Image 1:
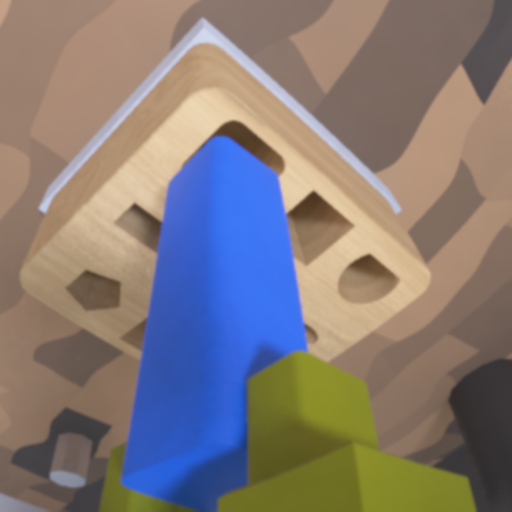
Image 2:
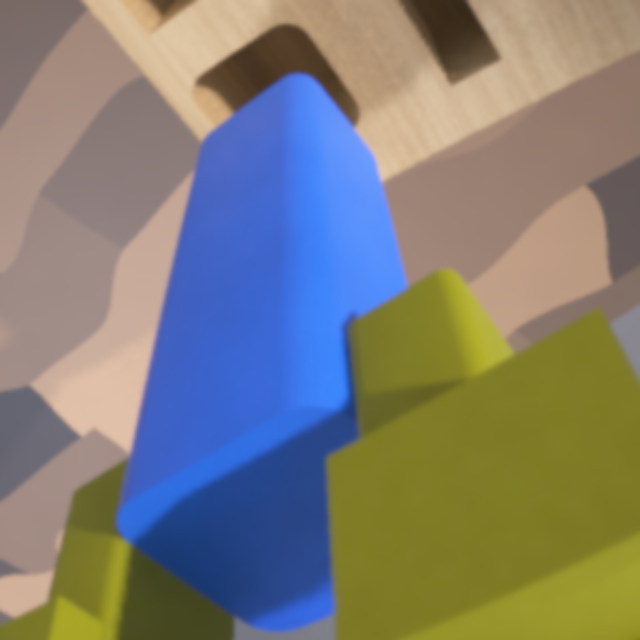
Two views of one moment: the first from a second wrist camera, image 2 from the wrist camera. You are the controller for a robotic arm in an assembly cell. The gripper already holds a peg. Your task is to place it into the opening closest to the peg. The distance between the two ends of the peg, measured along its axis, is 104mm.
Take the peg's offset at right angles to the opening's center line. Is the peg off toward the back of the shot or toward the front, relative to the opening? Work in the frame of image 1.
Toward the front
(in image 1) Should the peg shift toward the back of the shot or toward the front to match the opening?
Toward the back
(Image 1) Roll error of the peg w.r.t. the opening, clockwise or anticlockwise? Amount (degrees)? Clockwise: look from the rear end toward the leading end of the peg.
2.7° anticlockwise
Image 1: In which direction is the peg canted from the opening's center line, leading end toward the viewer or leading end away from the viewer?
toward
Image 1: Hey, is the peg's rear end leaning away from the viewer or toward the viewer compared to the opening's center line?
away
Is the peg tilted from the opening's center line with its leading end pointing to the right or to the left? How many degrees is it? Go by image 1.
3.2° right
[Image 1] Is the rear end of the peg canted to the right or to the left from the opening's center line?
left
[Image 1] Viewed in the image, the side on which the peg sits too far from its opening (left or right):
Left
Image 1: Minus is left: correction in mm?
4.4 mm
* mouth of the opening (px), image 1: (233, 168)
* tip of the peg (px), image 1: (223, 185)
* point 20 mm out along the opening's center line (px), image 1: (238, 196)
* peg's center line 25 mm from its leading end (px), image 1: (224, 231)
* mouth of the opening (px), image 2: (276, 102)
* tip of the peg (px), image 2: (288, 157)
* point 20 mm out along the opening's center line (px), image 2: (269, 136)
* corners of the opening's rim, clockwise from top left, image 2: (181, 87), (293, 13), (369, 121), (260, 184)
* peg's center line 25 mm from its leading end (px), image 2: (289, 207)
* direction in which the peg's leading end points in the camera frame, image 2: [0.00, -0.64, 0.77]
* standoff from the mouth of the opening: 19.4 mm
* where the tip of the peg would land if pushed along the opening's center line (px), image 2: (293, 123)
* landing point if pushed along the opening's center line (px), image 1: (220, 158)
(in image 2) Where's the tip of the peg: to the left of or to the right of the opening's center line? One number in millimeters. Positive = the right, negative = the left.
+4.8
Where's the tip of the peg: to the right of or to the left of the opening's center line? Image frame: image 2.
right
